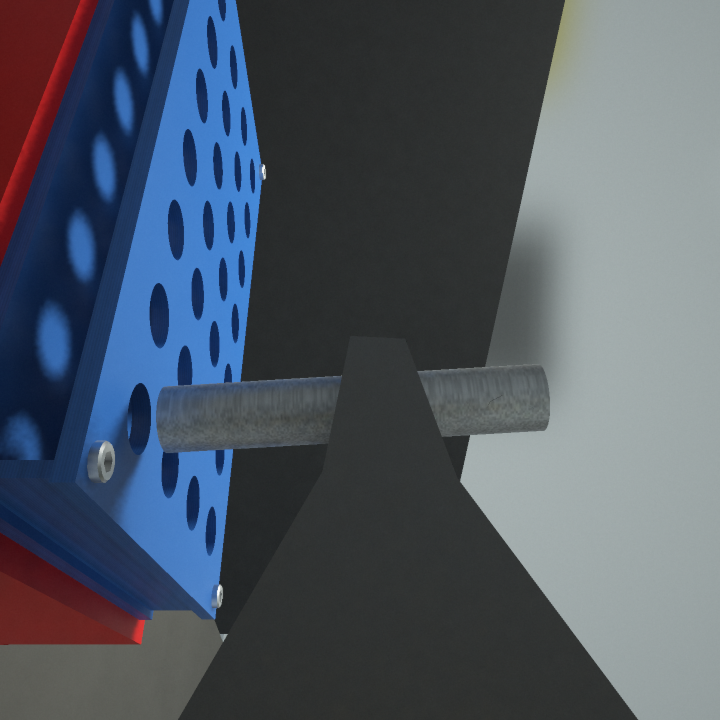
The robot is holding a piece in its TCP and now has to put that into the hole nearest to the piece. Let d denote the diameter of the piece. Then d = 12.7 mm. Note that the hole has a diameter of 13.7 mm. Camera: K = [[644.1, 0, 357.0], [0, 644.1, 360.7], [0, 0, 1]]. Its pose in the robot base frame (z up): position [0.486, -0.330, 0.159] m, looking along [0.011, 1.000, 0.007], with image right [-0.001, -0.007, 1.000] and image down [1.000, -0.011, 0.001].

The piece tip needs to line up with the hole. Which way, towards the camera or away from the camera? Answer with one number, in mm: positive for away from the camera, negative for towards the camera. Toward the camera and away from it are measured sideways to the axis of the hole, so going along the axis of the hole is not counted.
0.2
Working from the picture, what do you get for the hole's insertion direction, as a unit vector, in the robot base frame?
[0.00, 0.00, -1.00]
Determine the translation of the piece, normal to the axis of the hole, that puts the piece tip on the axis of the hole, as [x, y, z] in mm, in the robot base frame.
[-0.1, 0.2, 0.0]
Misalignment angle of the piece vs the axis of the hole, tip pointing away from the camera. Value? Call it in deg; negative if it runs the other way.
1
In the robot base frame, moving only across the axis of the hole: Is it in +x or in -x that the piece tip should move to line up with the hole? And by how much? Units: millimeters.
-x, 0.1 mm
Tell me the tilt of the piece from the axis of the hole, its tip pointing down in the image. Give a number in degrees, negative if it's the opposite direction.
3
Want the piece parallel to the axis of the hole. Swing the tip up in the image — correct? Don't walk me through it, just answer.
yes
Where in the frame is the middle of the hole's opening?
(139, 418)
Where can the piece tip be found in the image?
(167, 419)
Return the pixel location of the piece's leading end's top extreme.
(165, 386)
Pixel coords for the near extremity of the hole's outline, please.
(127, 418)
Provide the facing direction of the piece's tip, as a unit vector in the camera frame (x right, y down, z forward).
[-1.00, 0.06, 0.01]
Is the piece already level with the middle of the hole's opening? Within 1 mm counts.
no
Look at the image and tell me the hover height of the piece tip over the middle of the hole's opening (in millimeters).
5.2 mm
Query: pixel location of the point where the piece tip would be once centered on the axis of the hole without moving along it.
(167, 418)
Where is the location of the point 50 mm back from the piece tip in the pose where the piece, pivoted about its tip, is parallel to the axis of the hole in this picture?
(429, 419)
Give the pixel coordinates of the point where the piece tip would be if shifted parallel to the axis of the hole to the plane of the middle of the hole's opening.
(139, 419)
